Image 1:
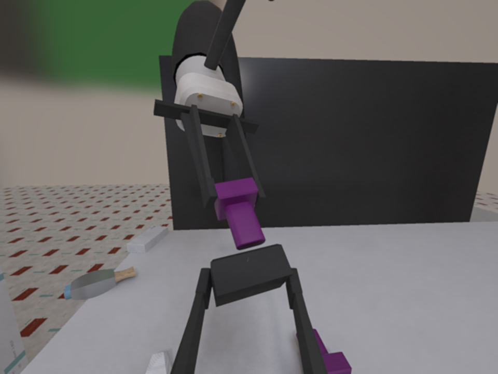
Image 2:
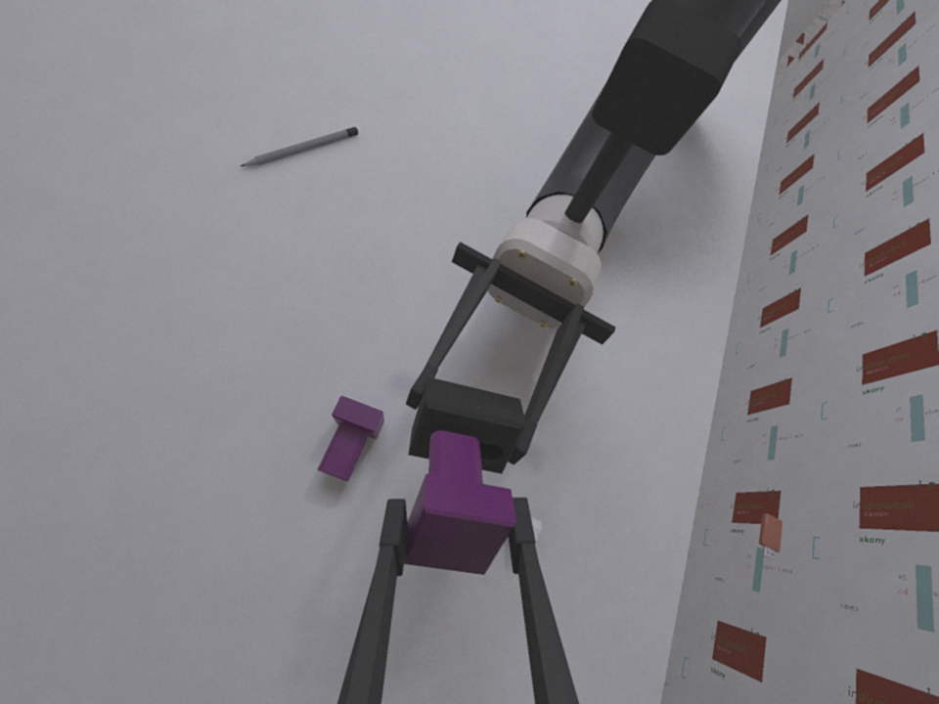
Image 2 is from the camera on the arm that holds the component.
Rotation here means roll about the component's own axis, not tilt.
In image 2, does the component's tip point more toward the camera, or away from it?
Away
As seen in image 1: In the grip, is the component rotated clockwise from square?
No
